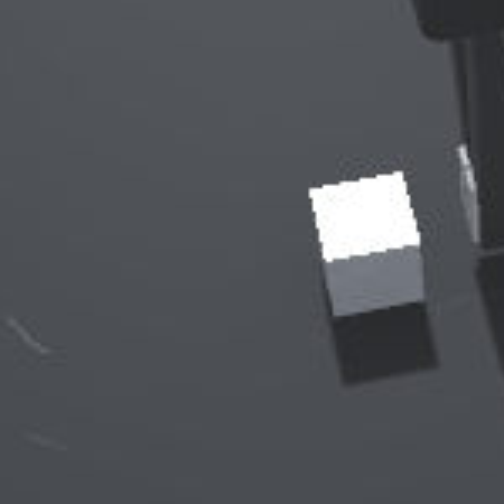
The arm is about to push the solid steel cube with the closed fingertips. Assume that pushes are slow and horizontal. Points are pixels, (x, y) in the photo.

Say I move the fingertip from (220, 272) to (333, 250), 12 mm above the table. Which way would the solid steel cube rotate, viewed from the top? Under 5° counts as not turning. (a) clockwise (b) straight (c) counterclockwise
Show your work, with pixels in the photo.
In the photo, it goes mostly right.
The center of mass is at (367, 244).
The push's line passes through the center of mass.
Pushing right, through the center of mass, slides it with almost no turn.
Answer: b
